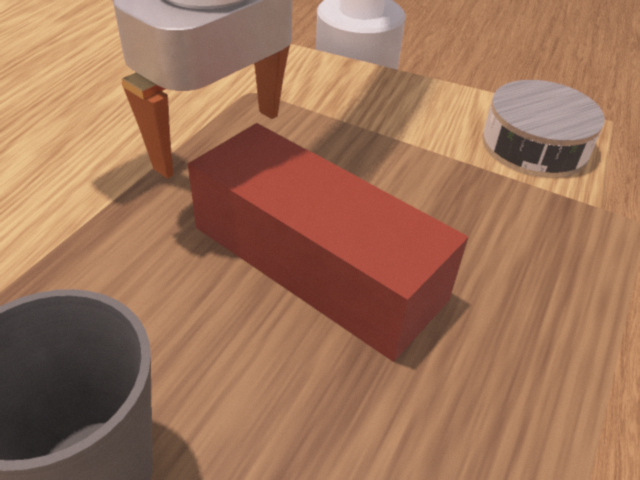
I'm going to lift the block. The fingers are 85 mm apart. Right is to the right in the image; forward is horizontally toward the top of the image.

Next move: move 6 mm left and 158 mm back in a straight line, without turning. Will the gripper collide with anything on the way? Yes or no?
Yes
